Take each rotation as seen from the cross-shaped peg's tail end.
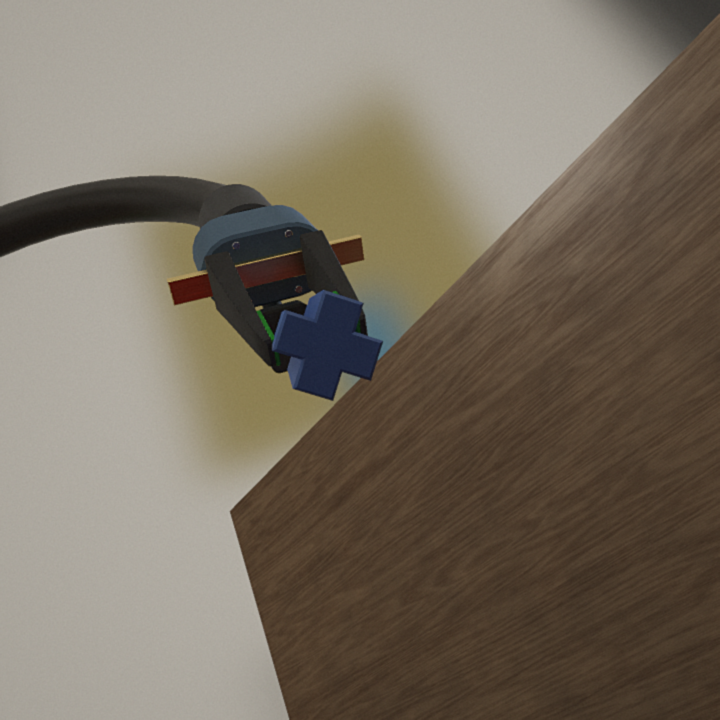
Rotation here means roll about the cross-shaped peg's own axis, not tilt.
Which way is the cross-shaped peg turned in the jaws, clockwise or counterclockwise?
counterclockwise
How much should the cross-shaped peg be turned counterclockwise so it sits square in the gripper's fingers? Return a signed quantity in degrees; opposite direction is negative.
-32
